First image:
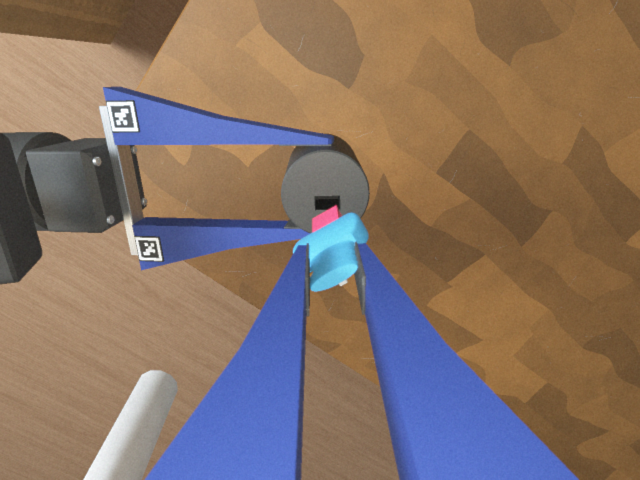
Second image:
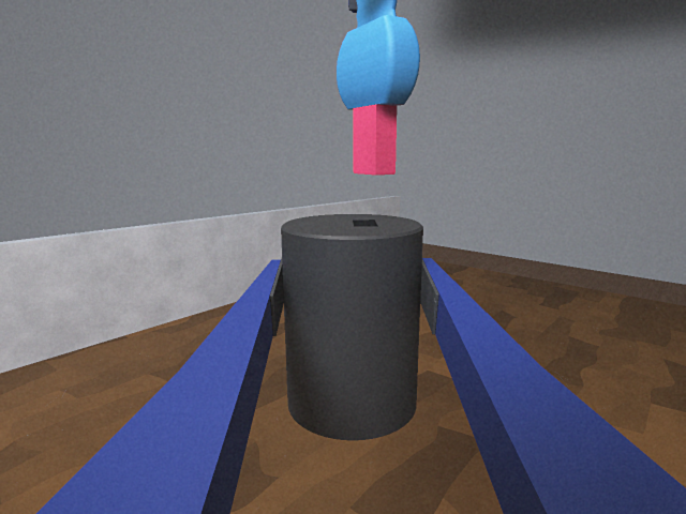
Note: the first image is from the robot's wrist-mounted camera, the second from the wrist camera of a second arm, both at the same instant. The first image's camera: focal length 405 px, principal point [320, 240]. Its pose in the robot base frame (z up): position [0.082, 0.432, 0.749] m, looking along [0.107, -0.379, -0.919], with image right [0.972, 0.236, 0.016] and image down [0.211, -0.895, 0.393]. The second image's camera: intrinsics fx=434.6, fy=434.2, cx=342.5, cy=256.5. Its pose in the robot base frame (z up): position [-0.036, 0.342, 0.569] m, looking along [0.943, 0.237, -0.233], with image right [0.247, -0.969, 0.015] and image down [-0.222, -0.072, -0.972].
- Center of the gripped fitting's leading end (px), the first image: [328, 217]
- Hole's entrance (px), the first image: [327, 202]
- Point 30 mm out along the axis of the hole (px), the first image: [329, 222]
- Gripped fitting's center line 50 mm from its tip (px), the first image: [332, 260]
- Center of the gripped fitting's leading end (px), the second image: [373, 173]
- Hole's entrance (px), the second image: [364, 222]
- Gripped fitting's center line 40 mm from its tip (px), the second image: [375, 38]
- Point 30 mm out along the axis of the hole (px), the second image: [365, 128]
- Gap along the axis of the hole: 16.0 mm
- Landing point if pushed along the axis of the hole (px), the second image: [373, 222]
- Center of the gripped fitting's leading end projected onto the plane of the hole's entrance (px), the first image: [327, 208]
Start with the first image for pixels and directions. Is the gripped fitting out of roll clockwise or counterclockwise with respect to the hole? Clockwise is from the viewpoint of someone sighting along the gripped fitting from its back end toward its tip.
Counterclockwise
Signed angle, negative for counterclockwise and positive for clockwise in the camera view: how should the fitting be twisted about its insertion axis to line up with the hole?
29°
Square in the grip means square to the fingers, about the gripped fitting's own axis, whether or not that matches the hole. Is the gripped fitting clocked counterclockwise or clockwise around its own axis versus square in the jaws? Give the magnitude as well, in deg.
Counterclockwise, 29 degrees
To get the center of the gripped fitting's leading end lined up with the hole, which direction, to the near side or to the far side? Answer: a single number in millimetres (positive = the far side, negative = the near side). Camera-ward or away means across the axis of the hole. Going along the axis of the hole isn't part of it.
-2.8
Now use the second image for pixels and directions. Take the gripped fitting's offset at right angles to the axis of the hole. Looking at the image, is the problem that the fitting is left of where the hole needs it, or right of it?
It's right of it.
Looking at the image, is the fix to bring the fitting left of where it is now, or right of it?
The fix is to bring it left.
